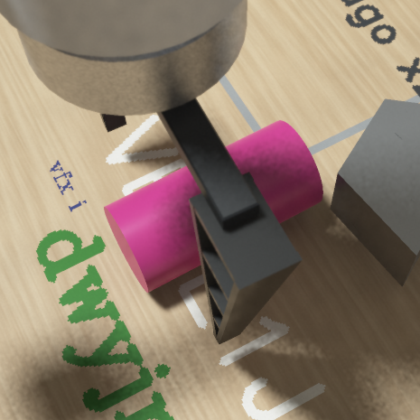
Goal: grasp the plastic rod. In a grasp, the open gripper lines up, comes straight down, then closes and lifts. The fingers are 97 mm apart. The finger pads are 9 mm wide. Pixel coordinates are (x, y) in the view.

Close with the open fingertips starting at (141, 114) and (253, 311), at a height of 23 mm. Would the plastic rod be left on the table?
No.
